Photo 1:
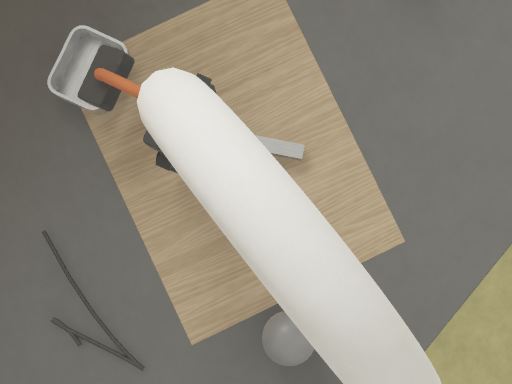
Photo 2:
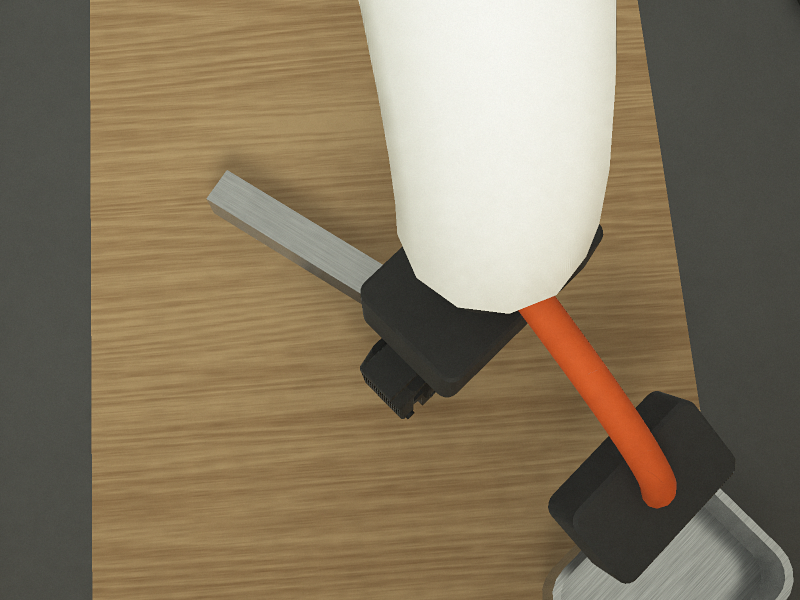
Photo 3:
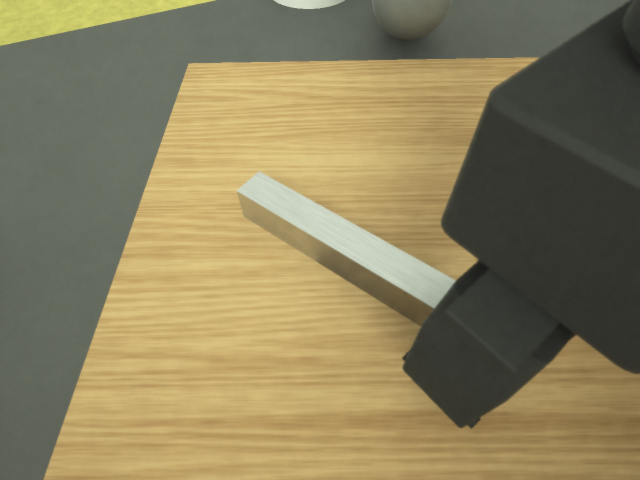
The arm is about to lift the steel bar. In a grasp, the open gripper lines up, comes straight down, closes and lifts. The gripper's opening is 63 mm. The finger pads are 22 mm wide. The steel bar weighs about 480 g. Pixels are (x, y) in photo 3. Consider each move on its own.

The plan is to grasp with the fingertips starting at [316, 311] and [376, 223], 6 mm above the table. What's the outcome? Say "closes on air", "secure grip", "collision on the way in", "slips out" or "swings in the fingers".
secure grip

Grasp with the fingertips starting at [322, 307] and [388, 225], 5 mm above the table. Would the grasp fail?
No

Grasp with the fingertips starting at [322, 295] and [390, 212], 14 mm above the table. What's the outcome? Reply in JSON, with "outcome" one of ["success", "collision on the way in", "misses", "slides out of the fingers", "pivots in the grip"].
{"outcome": "success"}

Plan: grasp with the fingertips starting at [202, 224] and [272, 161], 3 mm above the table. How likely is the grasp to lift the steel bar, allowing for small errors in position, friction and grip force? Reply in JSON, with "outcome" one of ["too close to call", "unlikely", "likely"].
{"outcome": "unlikely"}

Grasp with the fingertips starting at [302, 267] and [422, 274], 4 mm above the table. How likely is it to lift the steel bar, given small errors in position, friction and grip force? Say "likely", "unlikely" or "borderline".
unlikely

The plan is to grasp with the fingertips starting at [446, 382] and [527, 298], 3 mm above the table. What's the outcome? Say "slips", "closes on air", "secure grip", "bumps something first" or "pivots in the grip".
pivots in the grip

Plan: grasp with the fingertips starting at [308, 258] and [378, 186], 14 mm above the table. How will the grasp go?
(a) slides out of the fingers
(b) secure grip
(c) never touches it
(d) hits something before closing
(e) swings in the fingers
b

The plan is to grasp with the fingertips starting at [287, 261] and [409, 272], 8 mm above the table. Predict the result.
A finger hits the steel bar on the way in.
